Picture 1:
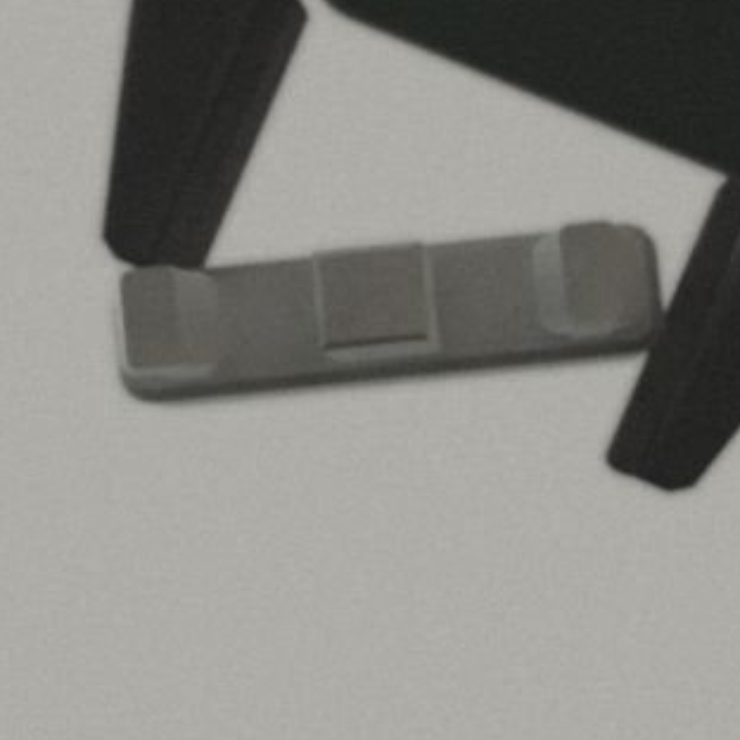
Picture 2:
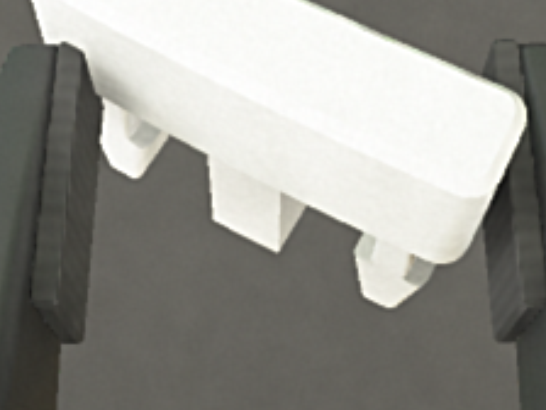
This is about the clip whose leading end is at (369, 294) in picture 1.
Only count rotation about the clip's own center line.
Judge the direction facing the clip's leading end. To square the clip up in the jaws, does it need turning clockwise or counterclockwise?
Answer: clockwise
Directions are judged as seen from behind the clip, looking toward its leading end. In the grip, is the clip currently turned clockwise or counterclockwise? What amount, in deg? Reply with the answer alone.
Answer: clockwise, 29 degrees
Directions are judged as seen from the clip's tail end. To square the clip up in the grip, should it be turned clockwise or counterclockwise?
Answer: counterclockwise
